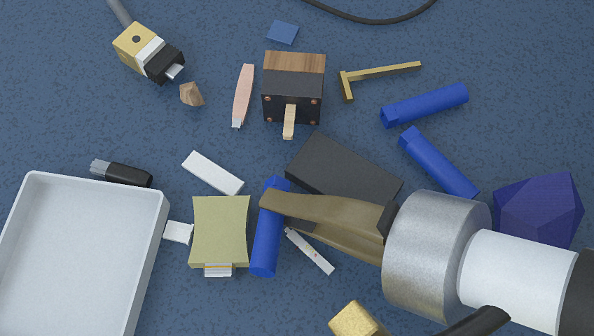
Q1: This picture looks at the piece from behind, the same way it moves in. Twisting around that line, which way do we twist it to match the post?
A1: Counterclockwise.

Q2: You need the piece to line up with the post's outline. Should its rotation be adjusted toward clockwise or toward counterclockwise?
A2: It should be adjusted toward counterclockwise.

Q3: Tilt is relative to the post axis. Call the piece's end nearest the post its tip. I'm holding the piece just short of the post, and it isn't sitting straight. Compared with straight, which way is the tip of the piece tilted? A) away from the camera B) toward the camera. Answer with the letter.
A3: A

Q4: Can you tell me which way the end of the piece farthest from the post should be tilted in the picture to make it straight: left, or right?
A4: Right

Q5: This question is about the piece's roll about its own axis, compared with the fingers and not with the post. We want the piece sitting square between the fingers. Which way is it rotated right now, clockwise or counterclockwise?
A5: Right now it's rotated counterclockwise, by 28°.

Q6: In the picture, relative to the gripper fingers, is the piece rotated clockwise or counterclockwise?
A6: It's rotated counterclockwise.

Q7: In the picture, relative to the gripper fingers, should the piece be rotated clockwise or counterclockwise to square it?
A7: It should be rotated clockwise.

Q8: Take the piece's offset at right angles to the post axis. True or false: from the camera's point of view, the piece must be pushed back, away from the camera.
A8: False

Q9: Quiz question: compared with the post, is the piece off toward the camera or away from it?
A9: Away from it

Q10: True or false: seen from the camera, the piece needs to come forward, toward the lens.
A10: True

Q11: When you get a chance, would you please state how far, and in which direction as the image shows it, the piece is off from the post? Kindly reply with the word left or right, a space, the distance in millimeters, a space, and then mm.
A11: left 4.0 mm
